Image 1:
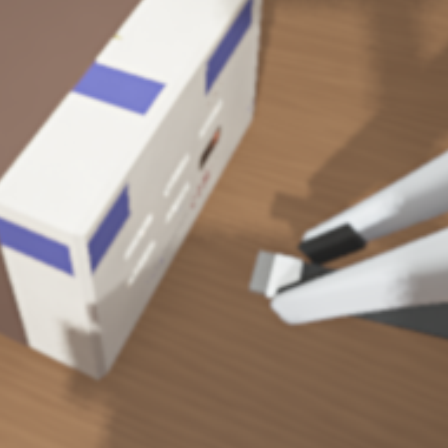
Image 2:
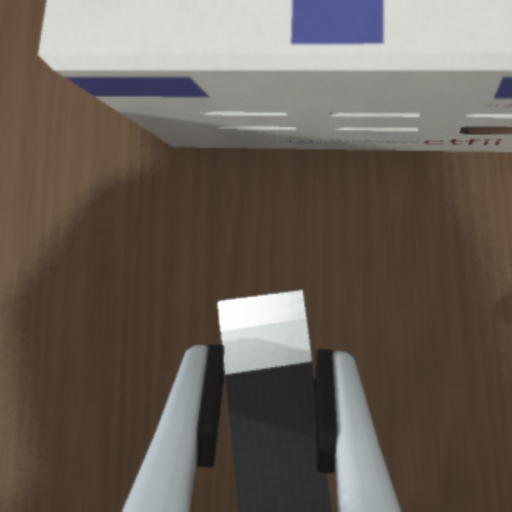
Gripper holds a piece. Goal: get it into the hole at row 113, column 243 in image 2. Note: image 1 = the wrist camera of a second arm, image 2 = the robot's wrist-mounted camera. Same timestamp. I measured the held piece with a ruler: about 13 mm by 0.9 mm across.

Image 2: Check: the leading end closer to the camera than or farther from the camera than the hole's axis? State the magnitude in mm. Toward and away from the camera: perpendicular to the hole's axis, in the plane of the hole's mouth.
farther, 1.0 mm
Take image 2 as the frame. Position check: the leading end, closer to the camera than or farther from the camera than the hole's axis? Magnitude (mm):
farther, 1.0 mm
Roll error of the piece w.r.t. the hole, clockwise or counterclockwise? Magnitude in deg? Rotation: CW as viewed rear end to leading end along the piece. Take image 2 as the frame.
clockwise, 13 degrees
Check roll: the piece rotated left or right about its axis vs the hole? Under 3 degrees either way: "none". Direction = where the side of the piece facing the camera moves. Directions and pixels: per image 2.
right
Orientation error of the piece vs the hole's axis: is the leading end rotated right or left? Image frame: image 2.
left
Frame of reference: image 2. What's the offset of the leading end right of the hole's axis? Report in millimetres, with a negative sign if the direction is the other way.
4.2
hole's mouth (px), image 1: (139, 235)
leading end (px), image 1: (254, 270)
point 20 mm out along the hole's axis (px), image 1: (215, 266)
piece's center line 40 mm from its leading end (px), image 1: (438, 314)
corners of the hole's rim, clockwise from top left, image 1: (151, 212), (151, 217), (125, 259), (125, 255)
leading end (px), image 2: (260, 296)
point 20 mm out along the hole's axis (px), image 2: (236, 240)
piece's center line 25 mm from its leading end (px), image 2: (282, 483)
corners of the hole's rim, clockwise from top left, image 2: (201, 112), (284, 112), (285, 115), (204, 114)
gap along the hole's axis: 28.0 mm
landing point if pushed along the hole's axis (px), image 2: (268, 116)
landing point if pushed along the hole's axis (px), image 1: (146, 228)
